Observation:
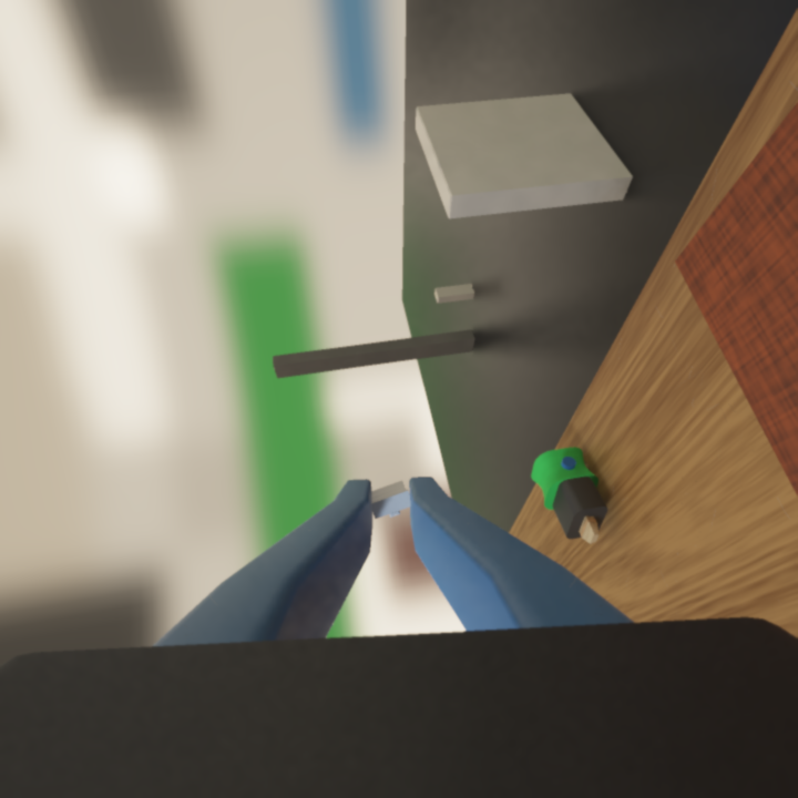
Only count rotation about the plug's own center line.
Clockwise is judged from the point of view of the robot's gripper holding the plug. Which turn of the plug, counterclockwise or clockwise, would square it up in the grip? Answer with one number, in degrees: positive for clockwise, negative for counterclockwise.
17
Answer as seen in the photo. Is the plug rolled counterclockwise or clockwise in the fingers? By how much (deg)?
17° counterclockwise
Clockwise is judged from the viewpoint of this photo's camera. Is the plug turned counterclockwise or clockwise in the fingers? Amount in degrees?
17° counterclockwise
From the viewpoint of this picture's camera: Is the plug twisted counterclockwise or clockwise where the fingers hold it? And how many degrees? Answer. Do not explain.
17° counterclockwise
